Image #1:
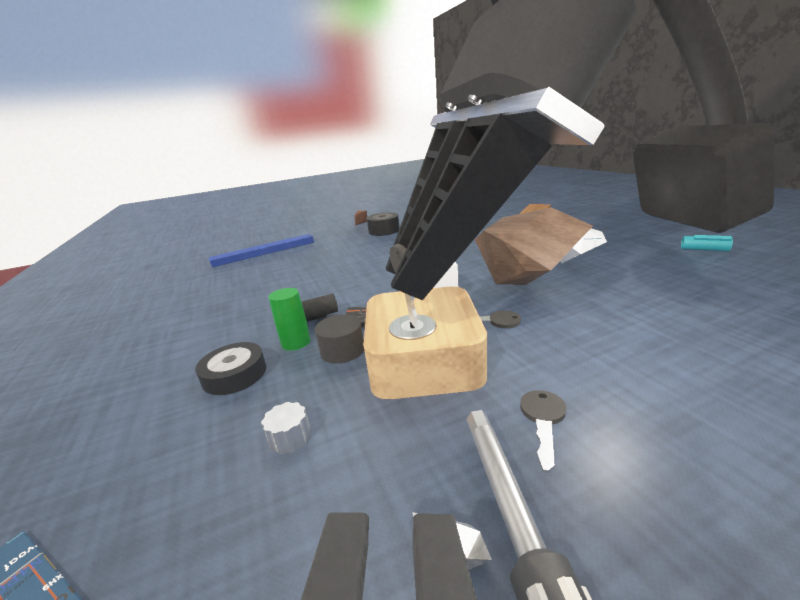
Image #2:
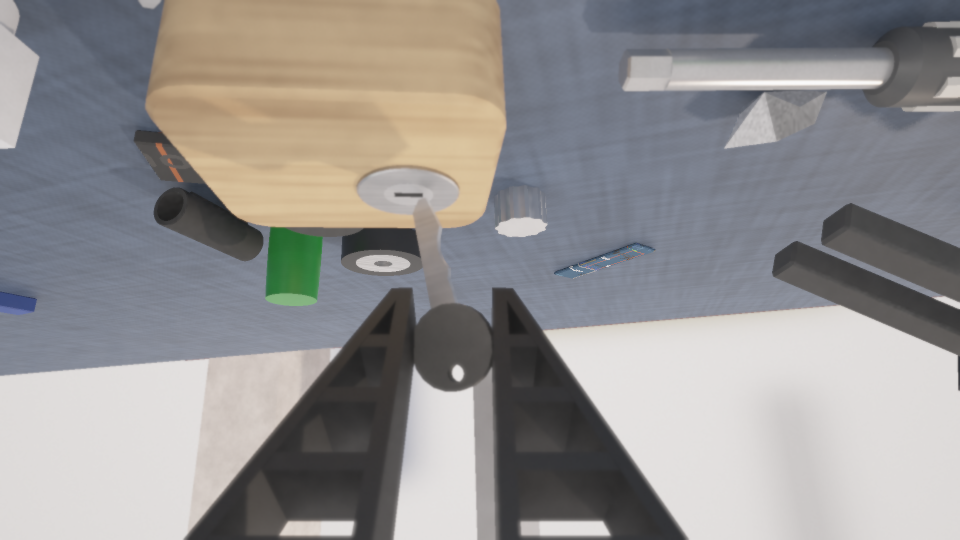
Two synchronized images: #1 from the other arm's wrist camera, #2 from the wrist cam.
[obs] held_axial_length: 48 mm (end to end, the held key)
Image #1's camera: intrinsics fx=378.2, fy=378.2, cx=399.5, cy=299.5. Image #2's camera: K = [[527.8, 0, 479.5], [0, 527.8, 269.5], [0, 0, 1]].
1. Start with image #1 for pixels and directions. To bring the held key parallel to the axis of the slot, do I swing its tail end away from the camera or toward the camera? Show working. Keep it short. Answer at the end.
Tip at (415, 325)
30 mm back along its center line: (406, 279)
If it were straight, that would be at (410, 273)
The difference has a component of 4.3 px toward the camera
At about 0.77 px/mm, that's 4.3 / 0.77 = 5.6 mm
Its tail end leans asin(5.6 / 30) = 11° that way, so its tip points away from the camera
=> Away

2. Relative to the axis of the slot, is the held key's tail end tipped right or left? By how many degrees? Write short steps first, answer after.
Tip at (415, 325)
30 mm back along its center line: (406, 279)
If it were straight, that would be at (410, 273)
The difference has a component of 4.8 px left
At about 2.02 px/mm, that's 4.8 / 2.02 = 2.4 mm
Its tail end leans asin(2.4 / 30) = 5° that way, so its tip points right
=> 5 degrees left

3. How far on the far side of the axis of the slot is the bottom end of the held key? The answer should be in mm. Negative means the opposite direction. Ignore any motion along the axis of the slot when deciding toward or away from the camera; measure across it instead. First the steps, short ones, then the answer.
Image #1: tip at (415, 325), slot at (412, 325)
Image #2: tip at (423, 199), slot at (408, 194)
Let g be the gap along the axis, d the offset away from image #1's camera, and s the offset to the right in image #1
s ≈ 1.6 mm
In image #1 it looks -0.2 mm out along the axis: 0.87 g + 0.5 d = -0.2
In image #2 it looks 3.7 mm across the axis (right is positive): -1.0 d - 0.01 s = 3.7
Solving: g = 1.9 mm, d = -3.7 mm
=> -3.7

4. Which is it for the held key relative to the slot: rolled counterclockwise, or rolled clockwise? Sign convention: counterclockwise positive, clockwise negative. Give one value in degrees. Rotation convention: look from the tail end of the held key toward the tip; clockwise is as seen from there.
+27

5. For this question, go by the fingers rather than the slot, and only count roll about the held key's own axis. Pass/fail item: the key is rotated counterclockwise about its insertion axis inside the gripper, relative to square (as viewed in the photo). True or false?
True

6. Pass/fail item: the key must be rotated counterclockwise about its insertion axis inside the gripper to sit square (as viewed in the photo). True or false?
False
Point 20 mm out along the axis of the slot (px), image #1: (409, 292)
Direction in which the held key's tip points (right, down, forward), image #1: [0.17, 0.79, 0.59]
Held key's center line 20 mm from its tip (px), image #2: (438, 275)
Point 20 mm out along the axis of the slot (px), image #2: (407, 268)
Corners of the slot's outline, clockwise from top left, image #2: (394, 192), (422, 192), (422, 197), (394, 196)
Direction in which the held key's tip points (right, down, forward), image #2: [-0.21, -0.96, 0.20]
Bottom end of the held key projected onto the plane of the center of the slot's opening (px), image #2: (423, 192)
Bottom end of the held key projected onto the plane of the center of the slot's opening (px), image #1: (415, 328)
